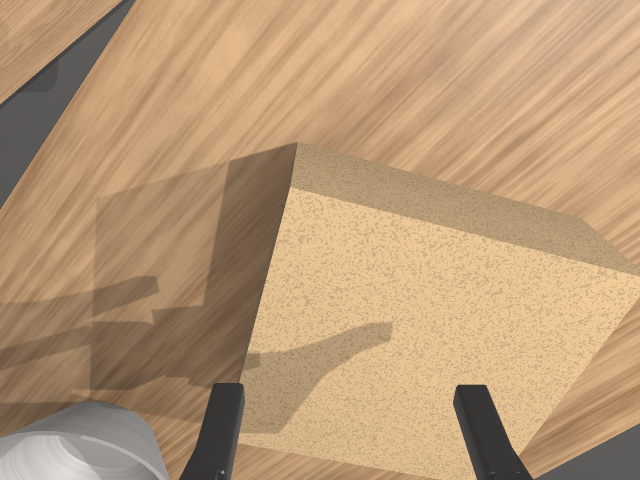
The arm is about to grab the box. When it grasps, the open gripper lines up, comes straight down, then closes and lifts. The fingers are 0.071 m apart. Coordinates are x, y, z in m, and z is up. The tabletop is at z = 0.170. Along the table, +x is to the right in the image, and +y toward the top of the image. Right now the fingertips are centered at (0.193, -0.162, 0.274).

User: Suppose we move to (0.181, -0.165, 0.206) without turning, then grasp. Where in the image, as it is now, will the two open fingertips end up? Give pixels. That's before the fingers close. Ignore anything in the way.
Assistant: (241, 285) and (391, 286)

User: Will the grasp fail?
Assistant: Yes
